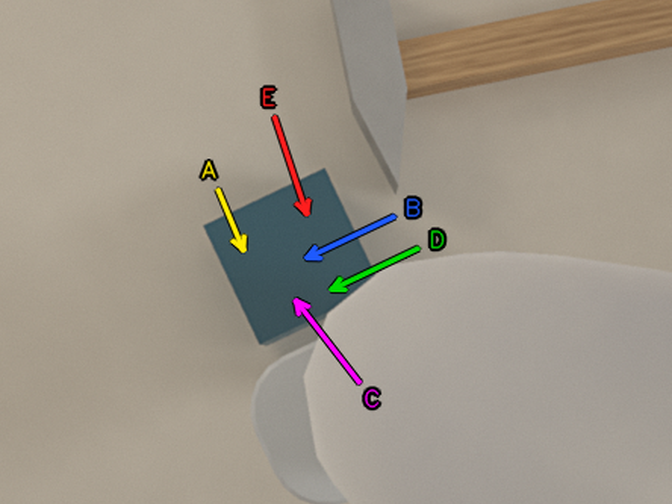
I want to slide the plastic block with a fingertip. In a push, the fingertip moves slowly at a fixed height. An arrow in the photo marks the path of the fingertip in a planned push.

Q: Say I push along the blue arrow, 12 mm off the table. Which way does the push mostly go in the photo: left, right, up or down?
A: left

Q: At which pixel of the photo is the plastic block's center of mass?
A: (294, 261)

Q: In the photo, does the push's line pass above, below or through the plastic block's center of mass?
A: Through it

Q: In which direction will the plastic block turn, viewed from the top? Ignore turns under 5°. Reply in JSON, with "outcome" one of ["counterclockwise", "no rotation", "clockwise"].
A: {"outcome": "no rotation"}
